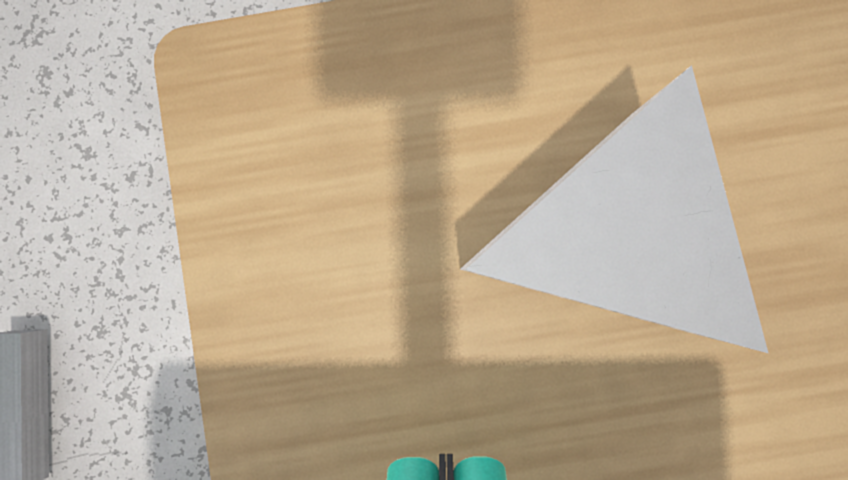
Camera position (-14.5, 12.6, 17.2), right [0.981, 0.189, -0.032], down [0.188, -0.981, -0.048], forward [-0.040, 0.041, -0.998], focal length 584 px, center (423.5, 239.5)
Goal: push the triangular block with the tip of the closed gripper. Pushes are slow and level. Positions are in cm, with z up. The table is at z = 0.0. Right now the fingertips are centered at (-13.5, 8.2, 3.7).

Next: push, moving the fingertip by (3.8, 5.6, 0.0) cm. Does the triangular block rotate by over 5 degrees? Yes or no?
Yes

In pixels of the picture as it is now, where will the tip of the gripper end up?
(654, 255)

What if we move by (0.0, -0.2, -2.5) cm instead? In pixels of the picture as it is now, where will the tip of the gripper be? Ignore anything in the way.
(444, 444)

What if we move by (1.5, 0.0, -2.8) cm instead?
(498, 443)
